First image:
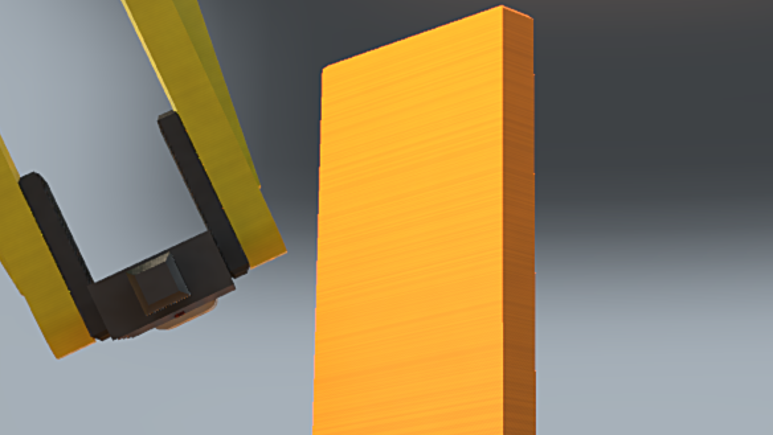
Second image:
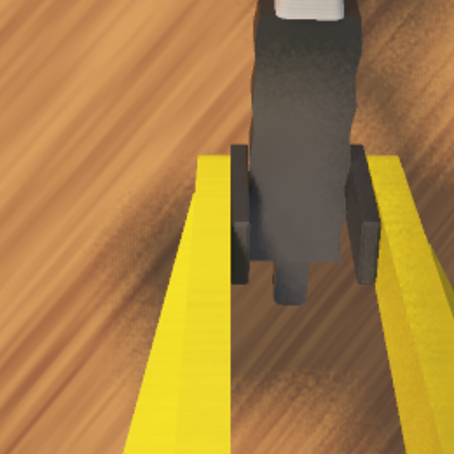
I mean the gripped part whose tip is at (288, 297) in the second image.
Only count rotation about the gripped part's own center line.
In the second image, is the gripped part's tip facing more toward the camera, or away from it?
Away
